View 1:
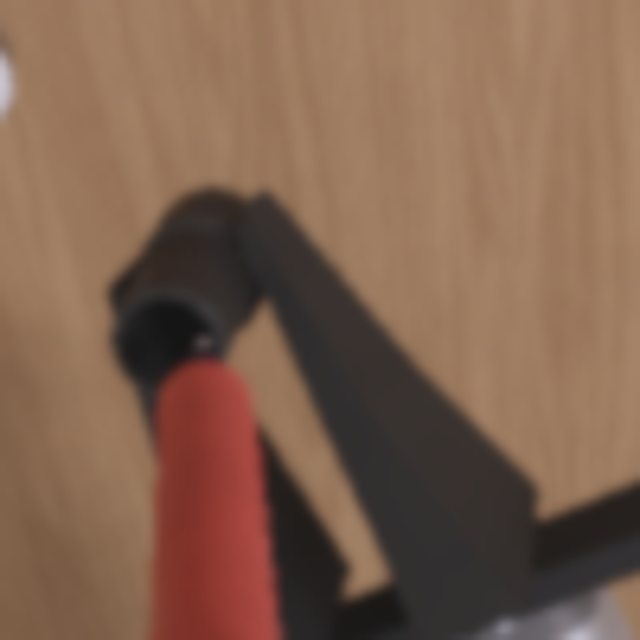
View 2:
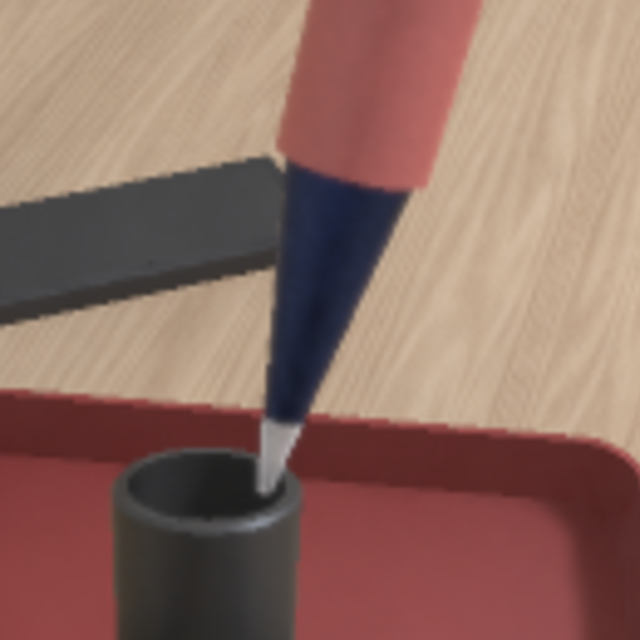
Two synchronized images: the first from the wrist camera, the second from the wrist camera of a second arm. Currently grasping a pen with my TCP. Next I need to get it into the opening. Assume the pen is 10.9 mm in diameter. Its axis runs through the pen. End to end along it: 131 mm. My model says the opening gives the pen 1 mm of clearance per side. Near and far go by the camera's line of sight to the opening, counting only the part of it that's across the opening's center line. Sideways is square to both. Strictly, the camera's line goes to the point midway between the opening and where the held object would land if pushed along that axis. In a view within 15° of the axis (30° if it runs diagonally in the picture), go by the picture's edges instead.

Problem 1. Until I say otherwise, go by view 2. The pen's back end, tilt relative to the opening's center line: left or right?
right
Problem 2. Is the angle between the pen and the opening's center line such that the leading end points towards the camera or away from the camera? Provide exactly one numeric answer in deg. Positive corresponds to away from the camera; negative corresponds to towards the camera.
0.0
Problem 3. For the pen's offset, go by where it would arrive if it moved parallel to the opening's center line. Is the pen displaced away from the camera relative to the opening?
No
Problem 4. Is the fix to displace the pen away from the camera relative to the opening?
Yes
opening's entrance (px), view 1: [167, 346]
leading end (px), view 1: [203, 342]
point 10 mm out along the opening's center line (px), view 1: [152, 377]
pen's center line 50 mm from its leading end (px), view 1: [208, 487]
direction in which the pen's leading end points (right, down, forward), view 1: [0.00, -0.48, 0.87]
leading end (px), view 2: [263, 490]
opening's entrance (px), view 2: [206, 484]
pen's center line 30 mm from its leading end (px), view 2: [371, 89]
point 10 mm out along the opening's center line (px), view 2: [207, 364]
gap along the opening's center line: 0.3 mm
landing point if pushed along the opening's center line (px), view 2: [263, 493]
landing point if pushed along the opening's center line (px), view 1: [203, 342]
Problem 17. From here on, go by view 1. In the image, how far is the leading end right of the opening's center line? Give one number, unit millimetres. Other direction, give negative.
4.0
